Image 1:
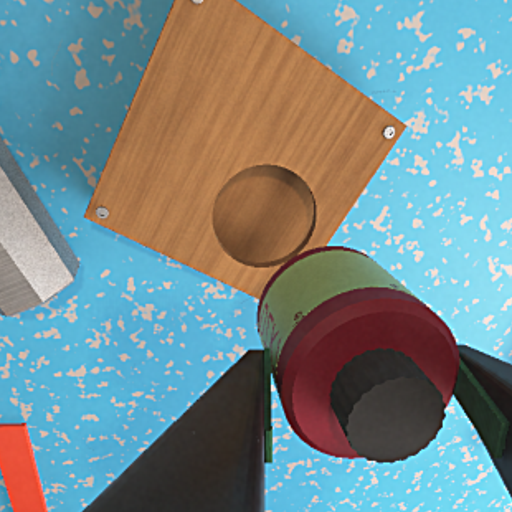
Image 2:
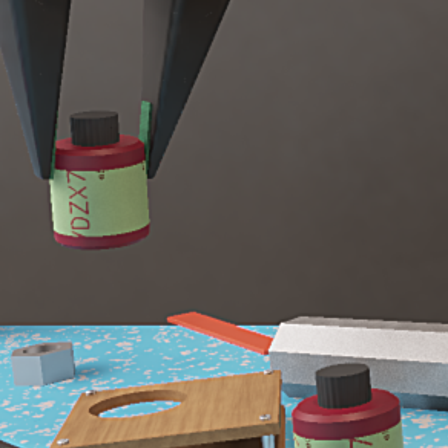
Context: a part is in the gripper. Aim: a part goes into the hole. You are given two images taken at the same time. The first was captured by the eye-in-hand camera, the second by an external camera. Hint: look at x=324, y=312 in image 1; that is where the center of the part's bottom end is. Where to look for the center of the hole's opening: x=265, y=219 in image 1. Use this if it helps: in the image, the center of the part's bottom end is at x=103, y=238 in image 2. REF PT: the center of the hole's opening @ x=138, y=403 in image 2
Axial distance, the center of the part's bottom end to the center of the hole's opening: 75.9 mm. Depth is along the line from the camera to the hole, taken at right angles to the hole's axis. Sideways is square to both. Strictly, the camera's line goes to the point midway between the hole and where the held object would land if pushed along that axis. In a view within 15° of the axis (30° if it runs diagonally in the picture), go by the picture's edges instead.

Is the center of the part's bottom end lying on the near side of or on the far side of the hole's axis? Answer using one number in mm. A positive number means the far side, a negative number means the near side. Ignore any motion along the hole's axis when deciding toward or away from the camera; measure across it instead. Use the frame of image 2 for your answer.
-1.5

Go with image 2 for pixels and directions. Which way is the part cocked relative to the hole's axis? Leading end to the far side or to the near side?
Far side
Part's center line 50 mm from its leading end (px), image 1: x=386, y=406
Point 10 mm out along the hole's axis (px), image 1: x=268, y=227
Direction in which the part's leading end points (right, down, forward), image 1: [-0.16, -0.45, 0.88]
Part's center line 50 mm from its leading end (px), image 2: x=94, y=127
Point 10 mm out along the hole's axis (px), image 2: x=135, y=381
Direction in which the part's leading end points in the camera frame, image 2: [0.01, 0.97, 0.22]
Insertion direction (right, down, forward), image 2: [0.09, 0.99, 0.12]
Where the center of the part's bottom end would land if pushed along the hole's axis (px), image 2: x=123, y=406
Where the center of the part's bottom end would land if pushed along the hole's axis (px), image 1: x=281, y=221
